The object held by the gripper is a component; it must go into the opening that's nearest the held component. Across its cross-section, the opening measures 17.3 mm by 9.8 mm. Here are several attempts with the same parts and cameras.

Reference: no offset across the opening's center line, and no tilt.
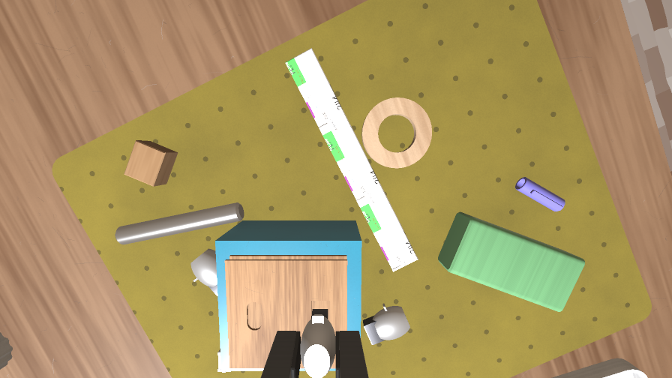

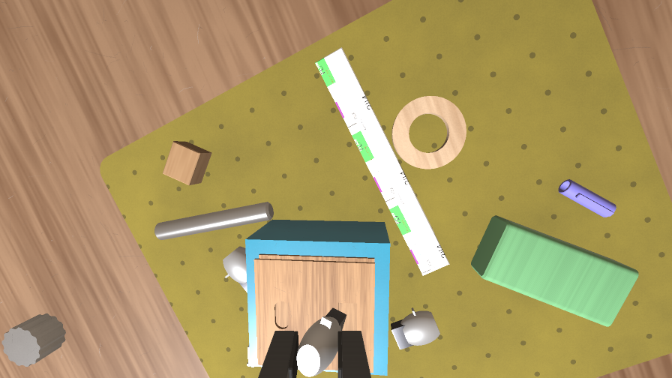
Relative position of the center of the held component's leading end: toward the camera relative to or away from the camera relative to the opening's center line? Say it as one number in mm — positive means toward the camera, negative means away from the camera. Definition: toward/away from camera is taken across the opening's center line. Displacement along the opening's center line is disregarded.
0
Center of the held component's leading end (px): (336, 323)
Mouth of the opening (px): (347, 318)

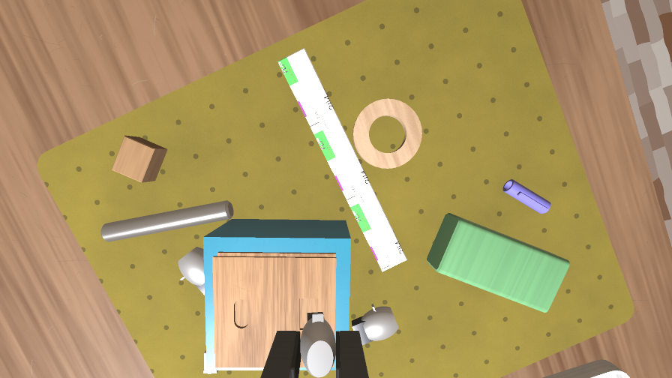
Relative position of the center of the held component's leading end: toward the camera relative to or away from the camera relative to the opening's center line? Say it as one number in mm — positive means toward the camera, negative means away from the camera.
-3
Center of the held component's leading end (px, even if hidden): (315, 326)
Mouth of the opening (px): (309, 314)

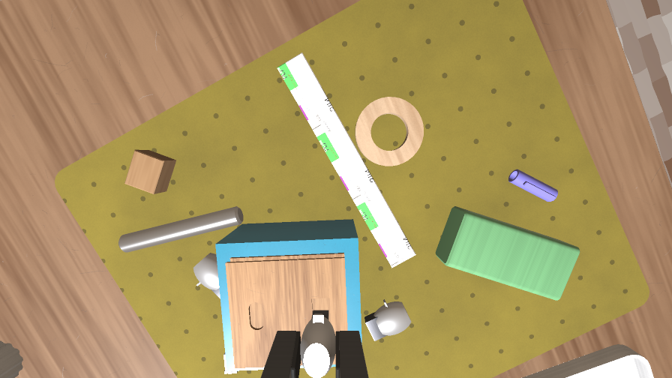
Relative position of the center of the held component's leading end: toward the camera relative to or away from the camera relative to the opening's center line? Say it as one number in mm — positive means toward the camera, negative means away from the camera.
0
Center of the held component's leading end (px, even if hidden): (321, 324)
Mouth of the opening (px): (321, 313)

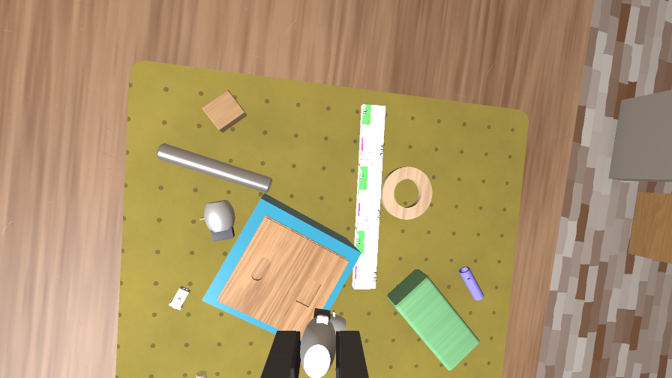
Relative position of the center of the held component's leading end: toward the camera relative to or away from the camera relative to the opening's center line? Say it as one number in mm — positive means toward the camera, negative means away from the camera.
3
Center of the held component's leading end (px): (320, 322)
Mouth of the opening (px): (308, 292)
